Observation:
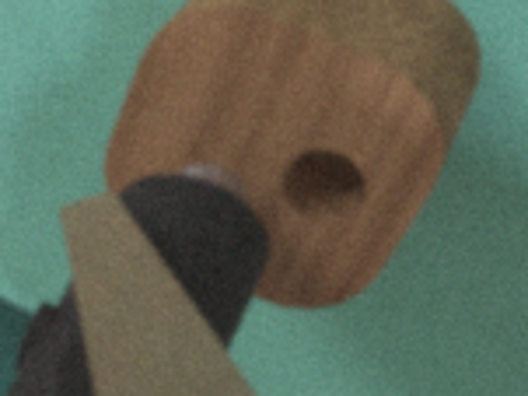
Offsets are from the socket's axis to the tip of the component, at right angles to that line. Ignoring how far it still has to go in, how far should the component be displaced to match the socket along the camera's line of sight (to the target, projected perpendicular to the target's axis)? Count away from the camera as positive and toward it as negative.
-8 mm
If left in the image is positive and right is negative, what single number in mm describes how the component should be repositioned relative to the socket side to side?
-12 mm
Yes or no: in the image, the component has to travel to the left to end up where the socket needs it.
No
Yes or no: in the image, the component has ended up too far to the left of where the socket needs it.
Yes
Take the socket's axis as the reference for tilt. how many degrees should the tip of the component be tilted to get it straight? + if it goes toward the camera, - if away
-14°
